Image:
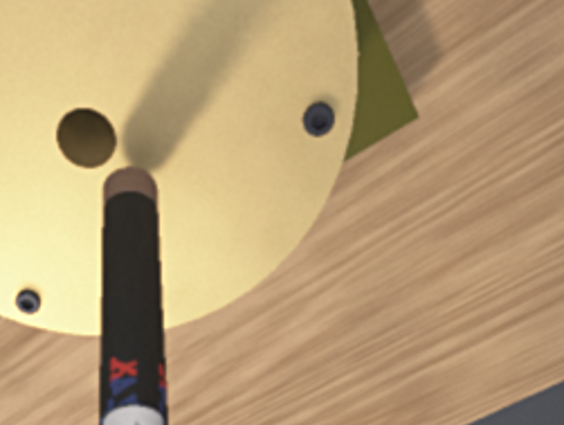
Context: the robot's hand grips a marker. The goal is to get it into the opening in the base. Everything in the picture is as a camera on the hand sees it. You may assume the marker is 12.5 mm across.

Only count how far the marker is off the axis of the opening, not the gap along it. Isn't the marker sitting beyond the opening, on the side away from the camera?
Yes
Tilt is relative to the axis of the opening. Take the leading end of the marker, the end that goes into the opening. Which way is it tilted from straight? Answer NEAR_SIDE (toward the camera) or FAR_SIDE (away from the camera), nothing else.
NEAR_SIDE
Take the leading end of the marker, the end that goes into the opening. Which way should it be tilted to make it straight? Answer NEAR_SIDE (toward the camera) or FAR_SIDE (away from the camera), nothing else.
FAR_SIDE
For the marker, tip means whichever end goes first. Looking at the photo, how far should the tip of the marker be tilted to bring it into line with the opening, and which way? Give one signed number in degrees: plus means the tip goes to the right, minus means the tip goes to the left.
7.8°
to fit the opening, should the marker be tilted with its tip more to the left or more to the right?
right
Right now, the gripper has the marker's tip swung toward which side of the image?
Left
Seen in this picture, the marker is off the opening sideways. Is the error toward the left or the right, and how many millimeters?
Toward the right, 12 mm
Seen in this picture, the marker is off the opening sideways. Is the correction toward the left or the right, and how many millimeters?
Toward the left, 12 mm
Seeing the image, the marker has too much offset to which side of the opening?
The right
